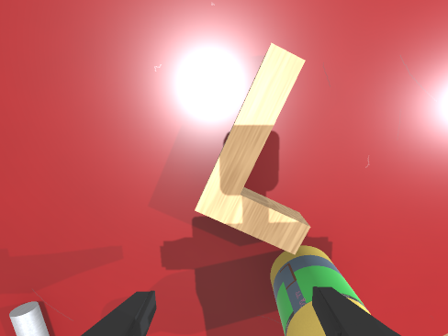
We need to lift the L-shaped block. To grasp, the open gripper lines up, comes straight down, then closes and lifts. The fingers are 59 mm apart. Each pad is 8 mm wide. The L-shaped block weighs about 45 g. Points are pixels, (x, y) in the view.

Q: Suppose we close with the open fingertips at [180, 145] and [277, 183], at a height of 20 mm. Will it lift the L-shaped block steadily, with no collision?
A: Yes.
